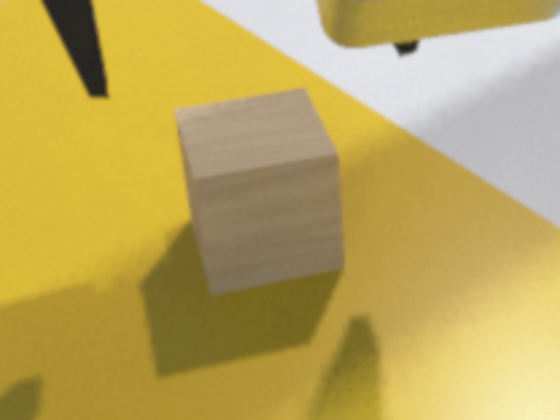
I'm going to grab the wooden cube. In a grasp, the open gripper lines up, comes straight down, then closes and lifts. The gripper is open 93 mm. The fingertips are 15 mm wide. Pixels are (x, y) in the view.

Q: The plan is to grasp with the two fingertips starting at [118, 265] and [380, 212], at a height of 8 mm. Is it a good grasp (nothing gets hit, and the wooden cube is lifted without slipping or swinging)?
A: Yes
